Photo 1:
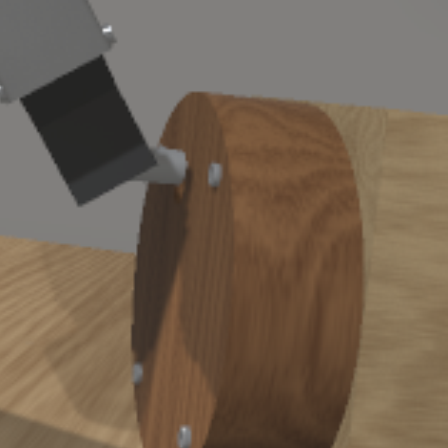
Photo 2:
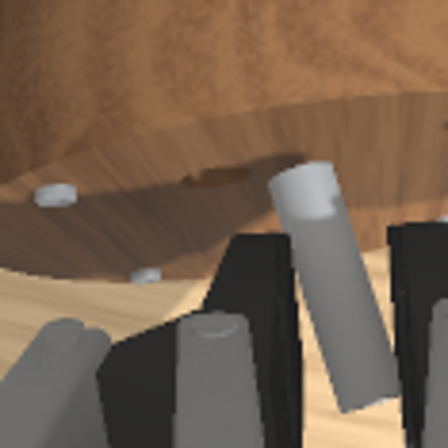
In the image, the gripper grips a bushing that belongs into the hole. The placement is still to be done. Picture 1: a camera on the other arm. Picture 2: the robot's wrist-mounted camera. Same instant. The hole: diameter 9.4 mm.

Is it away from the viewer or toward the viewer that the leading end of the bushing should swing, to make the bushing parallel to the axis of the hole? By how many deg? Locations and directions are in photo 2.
1° toward
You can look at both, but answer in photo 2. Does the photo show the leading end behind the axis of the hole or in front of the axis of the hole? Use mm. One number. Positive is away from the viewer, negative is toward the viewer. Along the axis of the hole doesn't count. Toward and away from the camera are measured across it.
-6.1
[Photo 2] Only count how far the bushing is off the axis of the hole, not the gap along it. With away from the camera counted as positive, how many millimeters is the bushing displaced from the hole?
-6.1 mm
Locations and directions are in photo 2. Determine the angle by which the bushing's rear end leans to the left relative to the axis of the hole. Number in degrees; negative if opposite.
-7
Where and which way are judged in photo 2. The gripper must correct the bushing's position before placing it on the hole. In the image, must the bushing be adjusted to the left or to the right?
To the left
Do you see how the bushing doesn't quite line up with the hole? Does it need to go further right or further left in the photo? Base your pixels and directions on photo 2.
It needs to go further left.
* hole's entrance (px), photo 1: (179, 186)
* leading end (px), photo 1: (179, 167)
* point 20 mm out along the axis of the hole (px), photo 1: (101, 179)
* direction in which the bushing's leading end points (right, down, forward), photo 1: [0.94, 0.09, 0.34]
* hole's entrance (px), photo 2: (216, 177)
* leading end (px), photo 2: (300, 175)
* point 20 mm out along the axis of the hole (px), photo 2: (240, 328)
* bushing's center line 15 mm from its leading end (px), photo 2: (336, 288)
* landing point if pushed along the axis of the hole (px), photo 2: (295, 151)
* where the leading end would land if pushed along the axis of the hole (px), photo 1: (192, 168)
